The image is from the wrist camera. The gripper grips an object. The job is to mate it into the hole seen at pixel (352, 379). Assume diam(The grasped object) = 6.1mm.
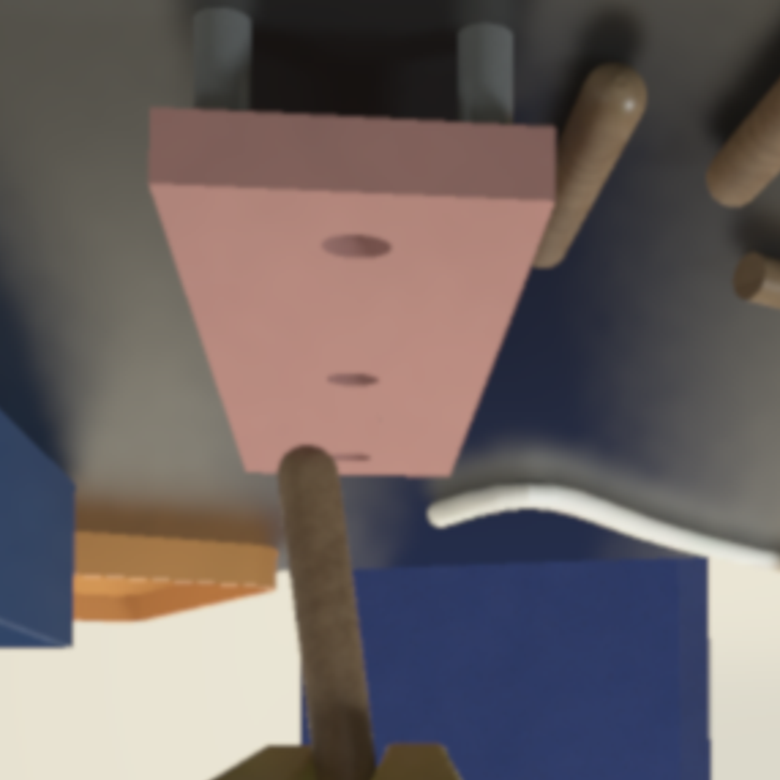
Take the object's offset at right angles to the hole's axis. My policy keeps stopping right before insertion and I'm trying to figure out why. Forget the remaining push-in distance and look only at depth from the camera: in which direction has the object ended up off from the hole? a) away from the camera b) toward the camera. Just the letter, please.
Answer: b
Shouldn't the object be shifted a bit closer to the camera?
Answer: No
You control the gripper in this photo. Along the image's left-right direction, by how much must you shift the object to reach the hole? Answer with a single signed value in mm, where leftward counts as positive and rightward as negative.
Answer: -5 mm
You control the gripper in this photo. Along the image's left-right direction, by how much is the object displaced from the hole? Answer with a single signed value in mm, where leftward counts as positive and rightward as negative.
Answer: +5 mm
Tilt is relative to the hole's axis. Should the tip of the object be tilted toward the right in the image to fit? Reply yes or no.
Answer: yes
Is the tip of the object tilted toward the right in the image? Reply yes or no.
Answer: no
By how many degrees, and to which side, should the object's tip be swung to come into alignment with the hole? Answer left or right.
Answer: 7 degrees, right
